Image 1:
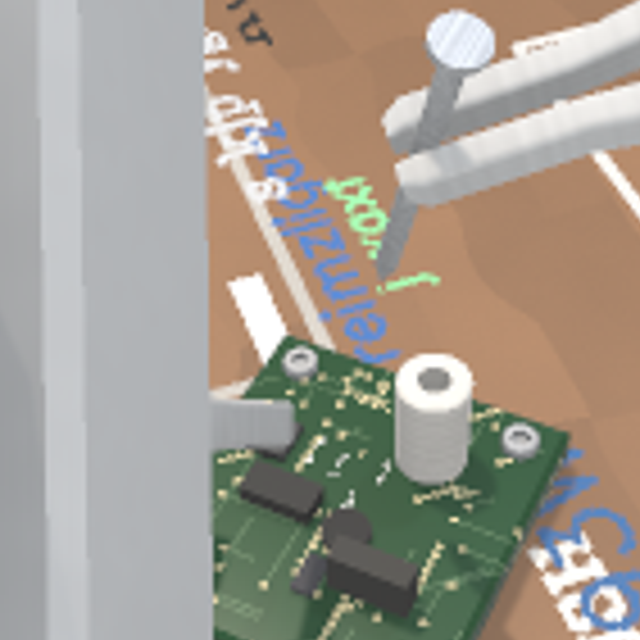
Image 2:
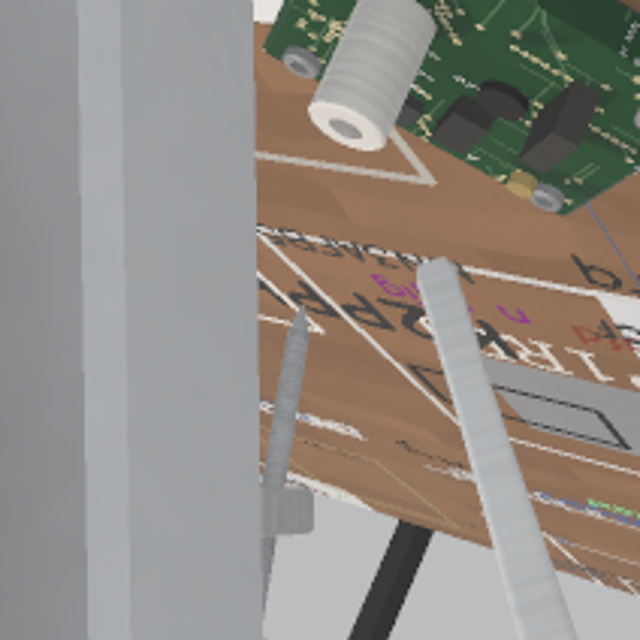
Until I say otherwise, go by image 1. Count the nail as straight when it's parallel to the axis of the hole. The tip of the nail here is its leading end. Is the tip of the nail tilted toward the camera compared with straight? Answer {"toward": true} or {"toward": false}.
{"toward": false}

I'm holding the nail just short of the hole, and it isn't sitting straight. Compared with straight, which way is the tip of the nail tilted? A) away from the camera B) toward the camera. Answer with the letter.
A

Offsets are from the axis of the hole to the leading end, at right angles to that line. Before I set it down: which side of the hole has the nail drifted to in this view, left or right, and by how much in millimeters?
Left, 6.7 millimeters

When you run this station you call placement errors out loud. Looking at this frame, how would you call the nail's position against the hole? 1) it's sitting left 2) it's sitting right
1

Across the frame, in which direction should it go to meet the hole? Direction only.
right

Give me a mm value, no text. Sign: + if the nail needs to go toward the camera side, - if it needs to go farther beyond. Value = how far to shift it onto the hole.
-2.1

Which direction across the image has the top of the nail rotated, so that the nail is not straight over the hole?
Right
